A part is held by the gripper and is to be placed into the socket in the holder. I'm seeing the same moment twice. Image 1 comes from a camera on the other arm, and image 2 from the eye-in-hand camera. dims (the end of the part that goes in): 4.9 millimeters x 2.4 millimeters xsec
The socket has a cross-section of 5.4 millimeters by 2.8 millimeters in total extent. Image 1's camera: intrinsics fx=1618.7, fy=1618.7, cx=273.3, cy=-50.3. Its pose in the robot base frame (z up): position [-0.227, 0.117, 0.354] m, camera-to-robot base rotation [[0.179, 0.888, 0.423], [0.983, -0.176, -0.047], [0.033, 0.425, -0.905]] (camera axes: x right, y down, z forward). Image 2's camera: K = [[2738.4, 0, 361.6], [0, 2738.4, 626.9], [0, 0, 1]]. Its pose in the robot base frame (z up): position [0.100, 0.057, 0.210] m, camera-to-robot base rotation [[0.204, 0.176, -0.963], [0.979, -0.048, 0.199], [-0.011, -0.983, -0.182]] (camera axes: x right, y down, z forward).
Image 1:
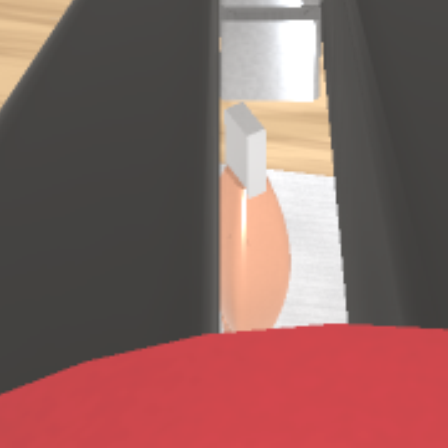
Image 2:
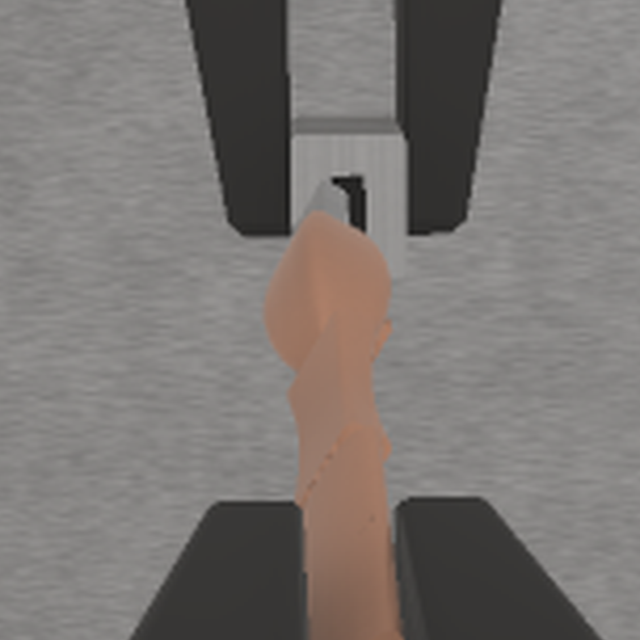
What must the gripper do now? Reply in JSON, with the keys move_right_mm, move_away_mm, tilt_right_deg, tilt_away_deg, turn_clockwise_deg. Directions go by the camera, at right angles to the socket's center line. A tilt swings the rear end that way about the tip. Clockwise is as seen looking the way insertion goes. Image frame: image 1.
{"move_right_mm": 2.6, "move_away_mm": 0.7, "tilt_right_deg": 0, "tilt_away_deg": -11, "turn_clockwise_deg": -29}
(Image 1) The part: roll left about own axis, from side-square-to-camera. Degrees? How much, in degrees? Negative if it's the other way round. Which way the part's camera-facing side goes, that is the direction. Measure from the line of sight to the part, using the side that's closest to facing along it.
-30
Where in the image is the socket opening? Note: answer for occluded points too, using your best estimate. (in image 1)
(268, 66)
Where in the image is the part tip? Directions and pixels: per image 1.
(244, 118)
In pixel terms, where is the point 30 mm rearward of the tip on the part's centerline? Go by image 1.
(247, 290)
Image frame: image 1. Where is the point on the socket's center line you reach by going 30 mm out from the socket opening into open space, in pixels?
(267, 282)
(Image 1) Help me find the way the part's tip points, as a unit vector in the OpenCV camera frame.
[0.00, -0.76, -0.65]
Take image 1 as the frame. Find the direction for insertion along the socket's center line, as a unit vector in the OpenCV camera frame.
[0.00, -0.87, -0.49]
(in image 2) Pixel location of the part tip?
(320, 208)
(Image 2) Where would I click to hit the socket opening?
(348, 207)
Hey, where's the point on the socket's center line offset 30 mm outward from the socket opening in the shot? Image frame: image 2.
(355, 247)
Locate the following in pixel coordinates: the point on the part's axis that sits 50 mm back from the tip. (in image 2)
(336, 421)
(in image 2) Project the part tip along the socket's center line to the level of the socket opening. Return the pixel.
(319, 200)
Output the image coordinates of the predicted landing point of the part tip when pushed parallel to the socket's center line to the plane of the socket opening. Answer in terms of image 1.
(244, 69)
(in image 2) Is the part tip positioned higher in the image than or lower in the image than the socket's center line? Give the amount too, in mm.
Higher, 0.6 mm
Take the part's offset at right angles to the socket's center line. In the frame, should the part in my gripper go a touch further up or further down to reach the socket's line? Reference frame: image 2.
down
